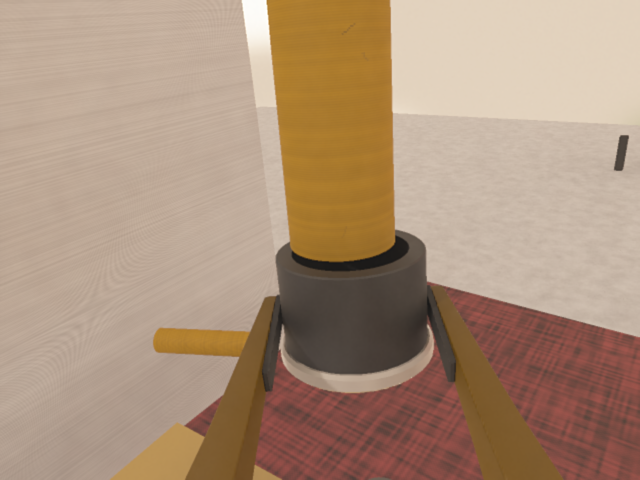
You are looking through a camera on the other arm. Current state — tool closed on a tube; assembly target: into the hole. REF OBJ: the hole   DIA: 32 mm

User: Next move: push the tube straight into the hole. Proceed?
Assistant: Not yet. Tilt the tube's back end 2.1° to the far side, pivoting on its tip. Shift the tube 1.9 mm right and 5.3 mm to the near side. Then push it straight in.
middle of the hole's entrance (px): (349, 248)
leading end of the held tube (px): (342, 240)
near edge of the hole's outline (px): (351, 271)
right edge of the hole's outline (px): (408, 244)
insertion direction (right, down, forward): [0.08, 0.95, 0.31]
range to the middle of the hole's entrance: 13.4 cm
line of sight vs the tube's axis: 69.0°
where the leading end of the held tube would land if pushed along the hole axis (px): (342, 242)
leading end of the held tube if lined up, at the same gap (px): (349, 246)
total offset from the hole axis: 5.7 mm
